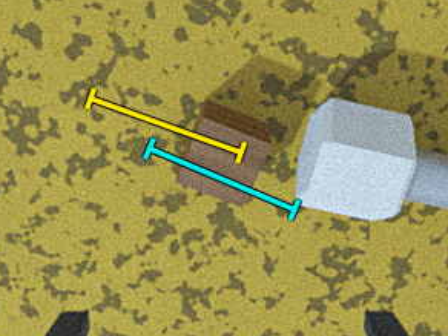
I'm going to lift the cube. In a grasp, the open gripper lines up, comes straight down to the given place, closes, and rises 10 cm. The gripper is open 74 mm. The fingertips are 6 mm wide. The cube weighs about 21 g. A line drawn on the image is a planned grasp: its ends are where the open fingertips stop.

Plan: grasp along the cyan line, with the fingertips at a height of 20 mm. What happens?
It's held firmly, and lifts cleanly.
